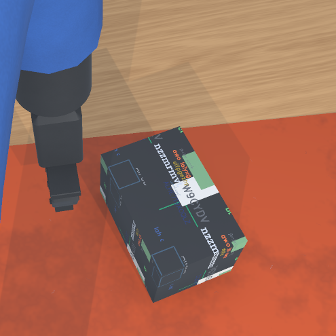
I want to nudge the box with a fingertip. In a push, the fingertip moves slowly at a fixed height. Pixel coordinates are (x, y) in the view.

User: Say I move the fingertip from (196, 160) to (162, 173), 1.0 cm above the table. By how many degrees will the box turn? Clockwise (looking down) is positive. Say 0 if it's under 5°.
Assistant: -19

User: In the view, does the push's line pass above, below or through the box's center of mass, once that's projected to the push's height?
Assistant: Above it
